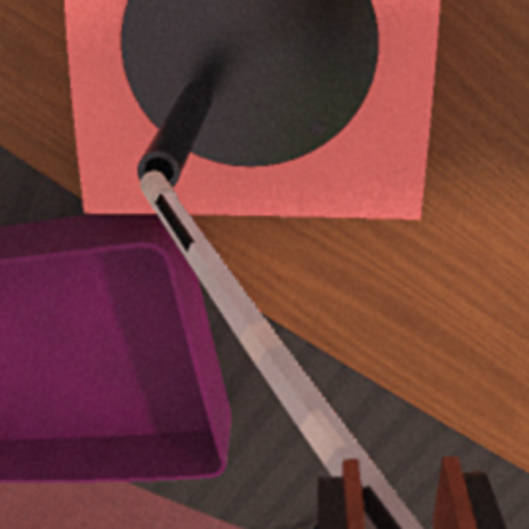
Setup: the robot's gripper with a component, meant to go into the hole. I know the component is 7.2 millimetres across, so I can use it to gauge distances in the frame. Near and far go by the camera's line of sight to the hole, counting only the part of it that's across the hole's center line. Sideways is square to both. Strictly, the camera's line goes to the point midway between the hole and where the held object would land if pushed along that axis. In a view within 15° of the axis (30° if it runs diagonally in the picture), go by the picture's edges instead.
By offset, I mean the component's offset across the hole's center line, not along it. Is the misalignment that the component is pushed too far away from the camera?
No

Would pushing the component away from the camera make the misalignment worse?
No

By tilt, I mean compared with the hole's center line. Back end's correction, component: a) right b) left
b
